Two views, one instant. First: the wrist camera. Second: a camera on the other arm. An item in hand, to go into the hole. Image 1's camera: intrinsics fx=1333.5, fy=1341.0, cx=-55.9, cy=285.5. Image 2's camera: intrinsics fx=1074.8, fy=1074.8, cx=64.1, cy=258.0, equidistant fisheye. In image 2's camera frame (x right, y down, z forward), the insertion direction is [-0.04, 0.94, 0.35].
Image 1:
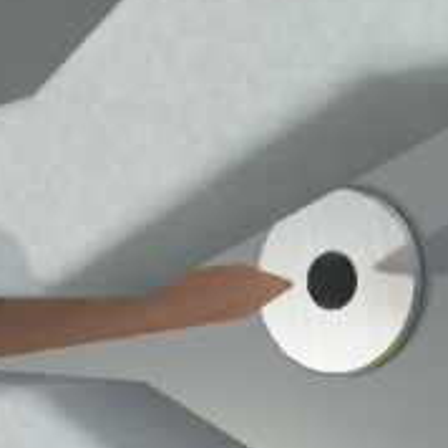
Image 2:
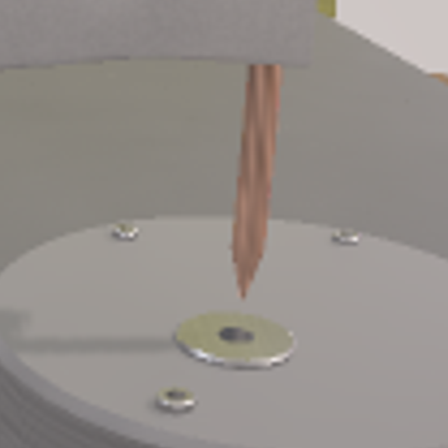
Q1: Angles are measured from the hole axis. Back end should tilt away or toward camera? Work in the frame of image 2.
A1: toward
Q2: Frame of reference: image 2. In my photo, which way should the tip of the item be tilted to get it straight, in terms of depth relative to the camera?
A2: Away from the camera
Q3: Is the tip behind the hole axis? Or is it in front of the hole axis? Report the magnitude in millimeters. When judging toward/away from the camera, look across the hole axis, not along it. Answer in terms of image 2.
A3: Behind, 0.4 mm
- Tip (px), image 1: (290, 283)
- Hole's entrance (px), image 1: (331, 280)
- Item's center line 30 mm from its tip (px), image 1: (25, 321)
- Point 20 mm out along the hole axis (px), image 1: (177, 273)
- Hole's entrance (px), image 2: (236, 335)
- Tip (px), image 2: (242, 297)
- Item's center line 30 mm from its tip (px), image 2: (264, 74)
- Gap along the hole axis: 5.4 mm
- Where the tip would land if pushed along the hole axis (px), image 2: (238, 334)
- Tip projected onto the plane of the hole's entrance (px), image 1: (328, 285)
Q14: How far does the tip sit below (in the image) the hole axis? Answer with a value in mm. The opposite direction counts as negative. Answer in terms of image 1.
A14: +0.4
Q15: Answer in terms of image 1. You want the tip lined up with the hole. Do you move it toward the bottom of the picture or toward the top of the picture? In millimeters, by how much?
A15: Up, 0.4 mm
